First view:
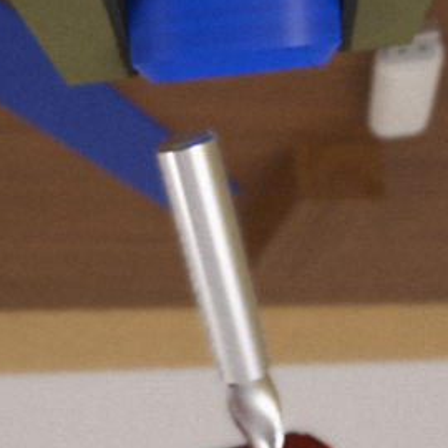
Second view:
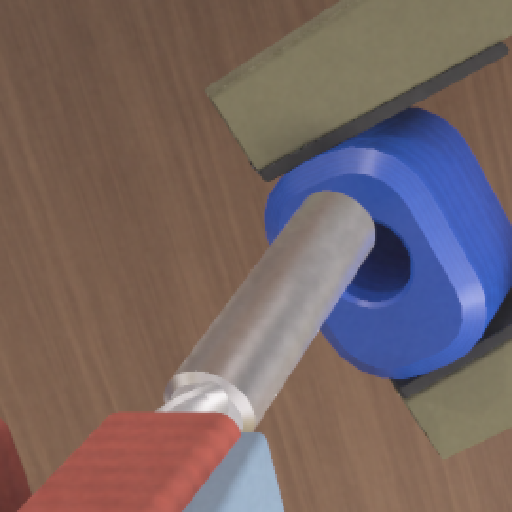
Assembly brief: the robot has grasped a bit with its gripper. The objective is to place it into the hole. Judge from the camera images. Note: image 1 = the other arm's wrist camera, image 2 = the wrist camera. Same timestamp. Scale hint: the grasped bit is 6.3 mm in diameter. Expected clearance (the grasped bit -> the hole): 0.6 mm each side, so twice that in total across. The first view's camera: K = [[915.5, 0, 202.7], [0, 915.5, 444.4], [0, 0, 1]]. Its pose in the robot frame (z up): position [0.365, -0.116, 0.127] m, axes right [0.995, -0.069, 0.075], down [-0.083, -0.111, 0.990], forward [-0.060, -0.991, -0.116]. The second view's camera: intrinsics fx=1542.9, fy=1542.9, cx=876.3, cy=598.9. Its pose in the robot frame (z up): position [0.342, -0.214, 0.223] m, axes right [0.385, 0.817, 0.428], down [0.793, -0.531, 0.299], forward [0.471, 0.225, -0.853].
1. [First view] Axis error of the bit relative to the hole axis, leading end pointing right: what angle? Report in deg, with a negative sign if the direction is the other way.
-9

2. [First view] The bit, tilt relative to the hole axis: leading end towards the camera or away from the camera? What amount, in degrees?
8 degrees towards

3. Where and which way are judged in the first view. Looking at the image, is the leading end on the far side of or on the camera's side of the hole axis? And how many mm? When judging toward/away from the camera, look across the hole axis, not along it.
2 mm to the camera's side

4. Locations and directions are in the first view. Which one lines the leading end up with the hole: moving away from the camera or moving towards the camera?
Away

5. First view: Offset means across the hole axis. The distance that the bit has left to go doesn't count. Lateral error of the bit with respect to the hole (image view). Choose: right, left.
Left

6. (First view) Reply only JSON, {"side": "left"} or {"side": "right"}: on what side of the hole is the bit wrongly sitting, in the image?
{"side": "left"}
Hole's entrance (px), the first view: (226, 74)
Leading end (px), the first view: (184, 137)
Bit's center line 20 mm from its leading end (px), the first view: (230, 315)
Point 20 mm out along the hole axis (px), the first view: (242, 270)
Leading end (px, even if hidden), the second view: (340, 222)
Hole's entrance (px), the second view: (366, 262)
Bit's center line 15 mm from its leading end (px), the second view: (273, 318)
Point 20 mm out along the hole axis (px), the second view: (292, 347)
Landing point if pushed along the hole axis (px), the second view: (359, 203)
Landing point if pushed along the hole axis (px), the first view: (178, 79)
